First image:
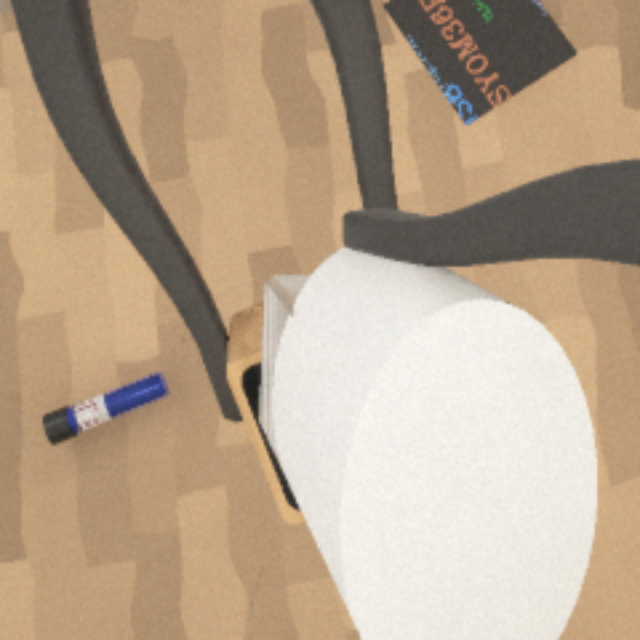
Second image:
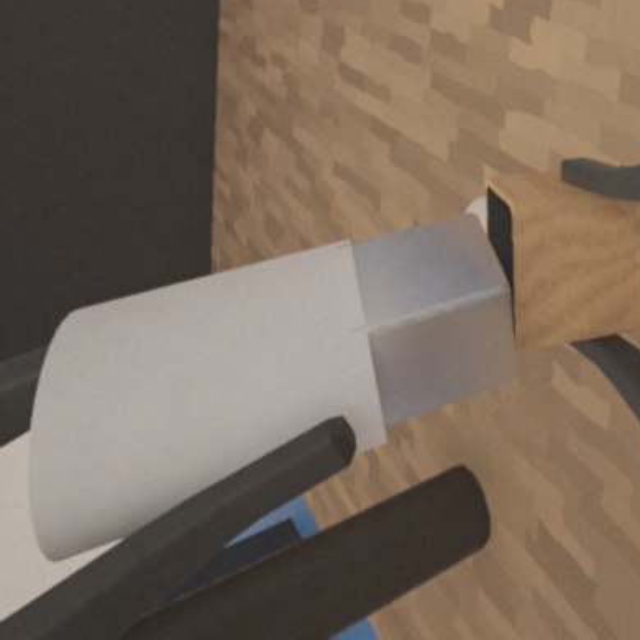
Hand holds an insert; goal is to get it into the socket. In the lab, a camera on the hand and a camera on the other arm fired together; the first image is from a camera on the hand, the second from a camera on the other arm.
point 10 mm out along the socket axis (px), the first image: (344, 433)
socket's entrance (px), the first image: (340, 413)

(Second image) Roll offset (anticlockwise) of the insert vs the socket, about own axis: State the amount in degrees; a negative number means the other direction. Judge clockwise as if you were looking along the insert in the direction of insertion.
-23
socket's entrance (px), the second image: (499, 256)
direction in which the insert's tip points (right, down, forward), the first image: [-0.28, 0.00, 0.96]
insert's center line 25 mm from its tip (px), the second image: (386, 326)
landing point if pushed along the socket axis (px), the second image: (512, 290)
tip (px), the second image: (495, 292)
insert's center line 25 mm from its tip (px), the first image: (365, 382)
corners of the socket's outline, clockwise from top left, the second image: (486, 183), (512, 208), (515, 343), (488, 297)
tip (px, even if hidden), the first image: (335, 348)
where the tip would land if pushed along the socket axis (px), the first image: (334, 342)
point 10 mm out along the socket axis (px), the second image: (460, 261)

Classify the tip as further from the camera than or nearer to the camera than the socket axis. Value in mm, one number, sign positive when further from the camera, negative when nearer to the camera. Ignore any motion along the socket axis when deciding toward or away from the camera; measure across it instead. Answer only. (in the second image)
-12.0
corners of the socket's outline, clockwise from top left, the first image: (235, 371), (387, 311), (441, 454), (292, 516)

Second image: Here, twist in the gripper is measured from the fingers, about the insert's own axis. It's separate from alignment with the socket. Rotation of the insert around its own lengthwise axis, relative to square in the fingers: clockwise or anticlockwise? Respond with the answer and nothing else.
clockwise

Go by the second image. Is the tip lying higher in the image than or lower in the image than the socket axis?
lower

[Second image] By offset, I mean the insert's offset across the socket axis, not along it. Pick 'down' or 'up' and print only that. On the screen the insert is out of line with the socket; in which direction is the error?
down

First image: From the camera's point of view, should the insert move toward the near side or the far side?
Toward the far side.

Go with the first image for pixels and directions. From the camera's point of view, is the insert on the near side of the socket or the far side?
The near side.
